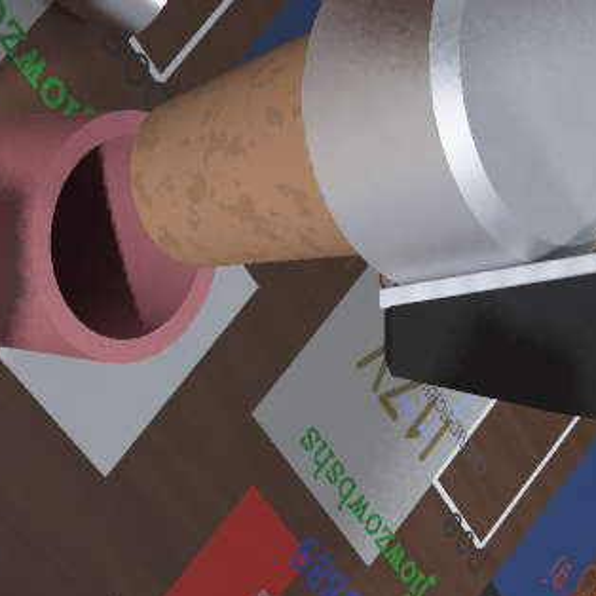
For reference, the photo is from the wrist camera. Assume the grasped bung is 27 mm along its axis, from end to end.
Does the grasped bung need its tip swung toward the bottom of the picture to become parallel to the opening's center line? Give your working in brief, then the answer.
Tip at (192, 183)
20 mm back along its center line: (448, 113)
If it were straight, that would be at (440, 184)
The difference has a component of 71.2 px toward the top of the picture
At about 18.78 px/mm, that's 71.2 / 18.78 = 3.8 mm
Its back end leans asin(3.8 / 20) = 11° that way, so its tip points toward the bottom of the picture
So: no

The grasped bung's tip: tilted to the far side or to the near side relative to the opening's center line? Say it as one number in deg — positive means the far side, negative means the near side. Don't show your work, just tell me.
-2

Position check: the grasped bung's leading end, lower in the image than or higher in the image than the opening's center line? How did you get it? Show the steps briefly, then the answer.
Tip at (192, 183), opening at (129, 239)
Gap along the axis ≈ 5.9 mm
Pushed straight in, it lands at (133, 182)
Its miss has a component of 56.5 px toward the top of the picture
Scale that way ≈ 14.86 px/mm
Offset = 56.5 / 14.86 = 3.8 mm
So: higher
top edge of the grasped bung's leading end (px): (186, 98)
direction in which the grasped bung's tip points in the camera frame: [-0.60, 0.00, 0.80]
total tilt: 11°
